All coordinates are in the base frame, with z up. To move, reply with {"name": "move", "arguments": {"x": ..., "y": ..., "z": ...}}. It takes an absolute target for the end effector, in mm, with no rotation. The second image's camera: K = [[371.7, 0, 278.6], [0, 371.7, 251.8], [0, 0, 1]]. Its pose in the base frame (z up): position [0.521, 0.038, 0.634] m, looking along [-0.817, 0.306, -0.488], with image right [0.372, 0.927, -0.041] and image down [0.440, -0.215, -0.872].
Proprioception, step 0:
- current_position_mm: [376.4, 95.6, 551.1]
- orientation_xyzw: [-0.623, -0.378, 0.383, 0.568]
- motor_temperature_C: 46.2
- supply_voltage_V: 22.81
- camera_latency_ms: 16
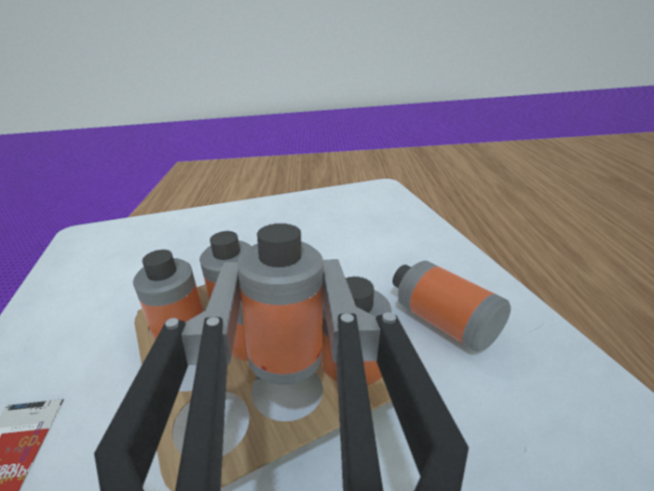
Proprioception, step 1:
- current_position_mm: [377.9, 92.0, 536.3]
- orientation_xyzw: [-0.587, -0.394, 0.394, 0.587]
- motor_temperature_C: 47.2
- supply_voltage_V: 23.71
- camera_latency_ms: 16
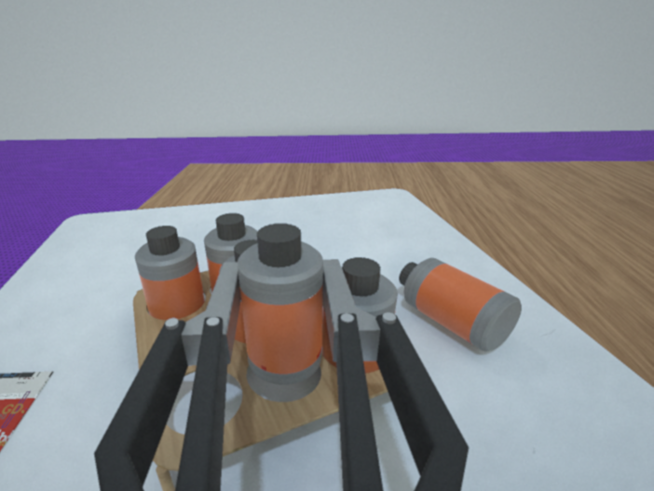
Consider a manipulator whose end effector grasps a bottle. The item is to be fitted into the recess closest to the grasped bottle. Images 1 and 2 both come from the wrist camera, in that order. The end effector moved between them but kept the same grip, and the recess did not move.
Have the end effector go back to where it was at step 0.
{"name": "move", "arguments": {"x": 376.4, "y": 95.6, "z": 551.1}}
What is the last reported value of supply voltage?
23.71 V
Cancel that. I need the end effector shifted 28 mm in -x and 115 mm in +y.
{"name": "move", "arguments": {"x": 349.9, "y": 207.0, "z": 536.3}}
